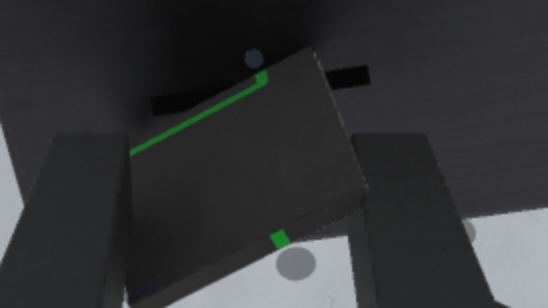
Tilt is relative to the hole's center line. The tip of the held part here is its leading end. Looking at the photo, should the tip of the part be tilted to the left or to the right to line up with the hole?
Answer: To the right.
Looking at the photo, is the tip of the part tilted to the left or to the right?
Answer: To the left.
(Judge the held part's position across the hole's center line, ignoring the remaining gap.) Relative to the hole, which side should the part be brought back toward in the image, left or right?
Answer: Right
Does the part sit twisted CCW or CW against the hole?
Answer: It sits twisted 18° CCW.
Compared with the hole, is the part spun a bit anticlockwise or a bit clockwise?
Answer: anticlockwise
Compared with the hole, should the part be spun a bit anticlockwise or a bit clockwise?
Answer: clockwise
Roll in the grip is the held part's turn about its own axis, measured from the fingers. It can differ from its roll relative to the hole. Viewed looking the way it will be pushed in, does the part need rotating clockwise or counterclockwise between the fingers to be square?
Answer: clockwise
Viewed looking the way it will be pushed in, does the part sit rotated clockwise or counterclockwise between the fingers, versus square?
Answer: counterclockwise
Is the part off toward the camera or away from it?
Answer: away
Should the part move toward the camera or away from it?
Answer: toward
